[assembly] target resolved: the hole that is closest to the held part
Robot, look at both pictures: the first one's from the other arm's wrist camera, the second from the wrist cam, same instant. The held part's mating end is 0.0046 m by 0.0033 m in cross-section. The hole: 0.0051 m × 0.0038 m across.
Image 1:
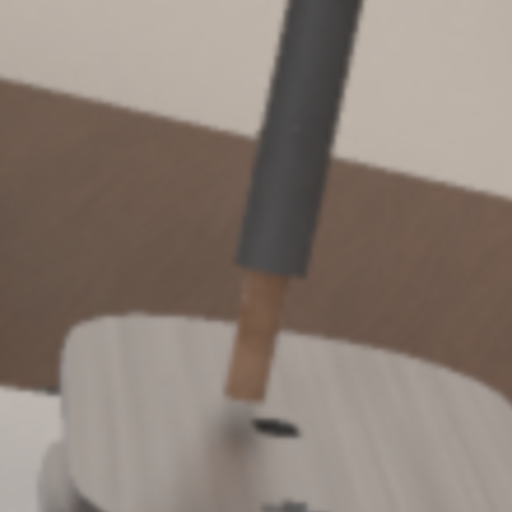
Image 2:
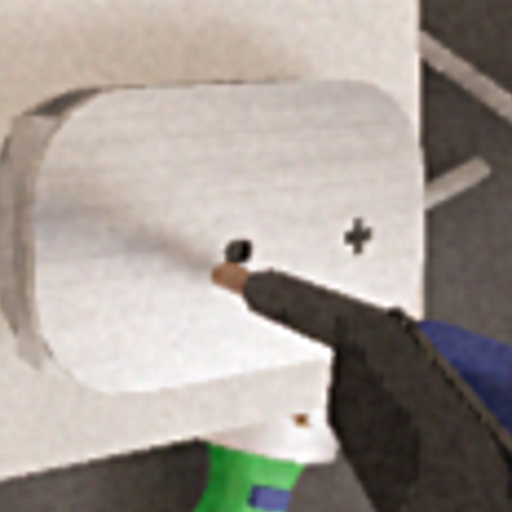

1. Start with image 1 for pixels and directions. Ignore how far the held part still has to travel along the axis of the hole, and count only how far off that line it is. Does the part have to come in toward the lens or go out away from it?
in
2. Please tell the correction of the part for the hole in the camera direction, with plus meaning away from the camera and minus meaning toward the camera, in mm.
-2.8 mm
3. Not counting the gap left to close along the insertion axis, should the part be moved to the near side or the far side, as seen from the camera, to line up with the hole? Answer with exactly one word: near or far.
near
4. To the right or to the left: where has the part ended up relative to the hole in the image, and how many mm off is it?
To the left, 3.1 mm
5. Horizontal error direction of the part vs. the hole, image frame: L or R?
L
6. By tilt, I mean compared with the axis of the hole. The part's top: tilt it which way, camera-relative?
Toward the camera.
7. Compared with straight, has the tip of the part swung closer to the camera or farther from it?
closer
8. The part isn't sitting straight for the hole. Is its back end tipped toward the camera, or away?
Away
